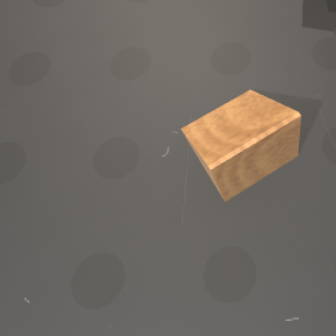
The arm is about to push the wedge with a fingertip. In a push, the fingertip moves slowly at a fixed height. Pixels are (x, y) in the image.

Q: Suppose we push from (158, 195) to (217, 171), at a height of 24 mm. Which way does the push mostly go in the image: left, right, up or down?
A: right

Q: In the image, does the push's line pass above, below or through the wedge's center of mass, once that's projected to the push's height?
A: Below it

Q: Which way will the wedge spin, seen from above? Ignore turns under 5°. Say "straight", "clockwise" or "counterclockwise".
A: counterclockwise
